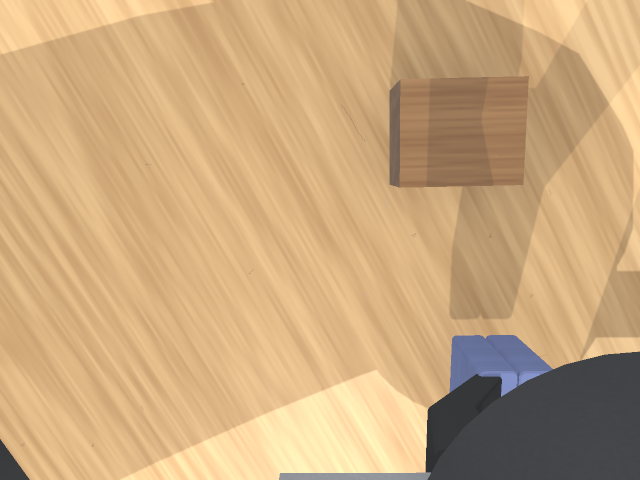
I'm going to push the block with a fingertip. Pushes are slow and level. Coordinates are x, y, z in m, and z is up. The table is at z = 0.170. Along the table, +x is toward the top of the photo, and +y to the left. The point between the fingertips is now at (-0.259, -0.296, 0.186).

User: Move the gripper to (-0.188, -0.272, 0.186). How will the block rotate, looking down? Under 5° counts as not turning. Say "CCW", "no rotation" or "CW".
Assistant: CW

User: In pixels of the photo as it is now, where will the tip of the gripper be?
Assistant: (416, 149)

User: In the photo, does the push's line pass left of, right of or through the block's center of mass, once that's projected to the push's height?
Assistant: Left of it
